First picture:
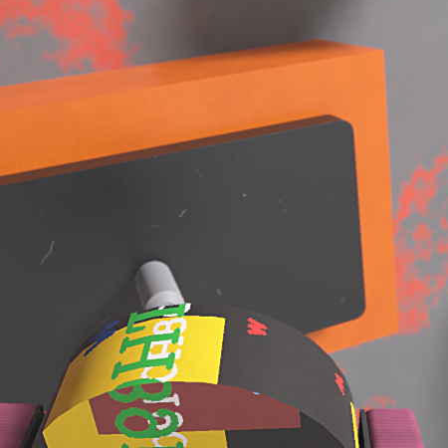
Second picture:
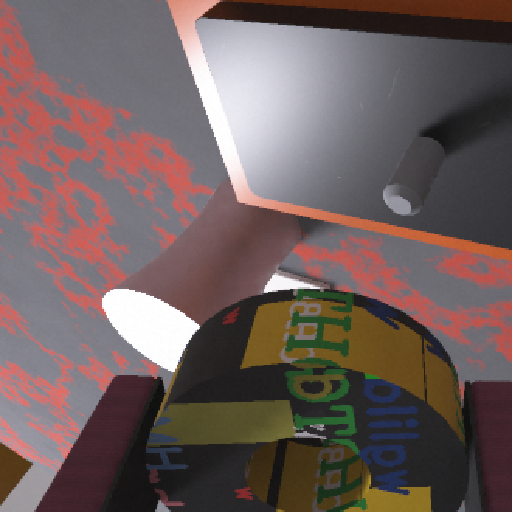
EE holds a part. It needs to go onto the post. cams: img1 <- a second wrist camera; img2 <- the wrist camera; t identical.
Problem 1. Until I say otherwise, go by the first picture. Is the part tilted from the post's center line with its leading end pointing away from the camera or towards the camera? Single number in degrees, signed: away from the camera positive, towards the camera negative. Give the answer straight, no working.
-7

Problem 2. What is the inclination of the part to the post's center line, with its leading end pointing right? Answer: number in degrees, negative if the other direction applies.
23

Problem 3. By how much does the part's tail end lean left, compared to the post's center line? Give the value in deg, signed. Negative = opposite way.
23

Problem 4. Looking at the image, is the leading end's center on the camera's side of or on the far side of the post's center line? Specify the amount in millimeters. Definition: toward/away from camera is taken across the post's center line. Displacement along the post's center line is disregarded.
camera's side, 4.2 mm

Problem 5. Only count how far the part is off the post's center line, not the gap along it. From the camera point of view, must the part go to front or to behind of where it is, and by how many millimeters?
To behind, 4.2 mm
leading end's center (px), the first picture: x=206, y=417
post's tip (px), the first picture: x=166, y=312
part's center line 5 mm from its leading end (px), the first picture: x=202, y=442
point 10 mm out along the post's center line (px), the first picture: x=174, y=333
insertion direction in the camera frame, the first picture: [-0.33, -0.24, 0.91]
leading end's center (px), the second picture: x=318, y=395
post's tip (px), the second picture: x=399, y=205
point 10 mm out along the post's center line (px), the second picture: x=383, y=236
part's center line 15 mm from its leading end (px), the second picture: x=308, y=474
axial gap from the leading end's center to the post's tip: 45.8 mm
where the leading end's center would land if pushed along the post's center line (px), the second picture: x=405, y=218
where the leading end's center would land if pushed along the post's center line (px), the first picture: x=160, y=298
